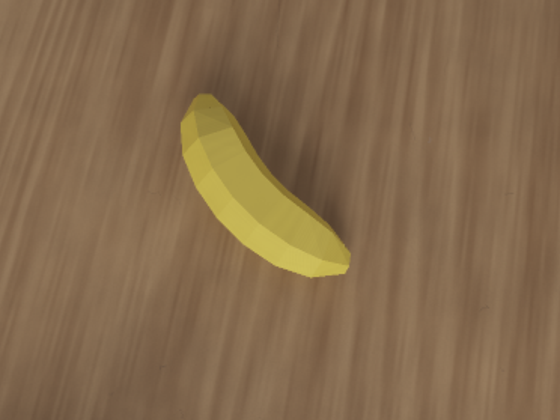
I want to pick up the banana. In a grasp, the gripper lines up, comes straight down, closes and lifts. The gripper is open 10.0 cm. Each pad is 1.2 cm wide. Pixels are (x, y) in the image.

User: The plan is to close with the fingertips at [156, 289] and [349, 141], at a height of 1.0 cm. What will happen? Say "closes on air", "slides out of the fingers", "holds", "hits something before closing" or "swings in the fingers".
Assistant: holds
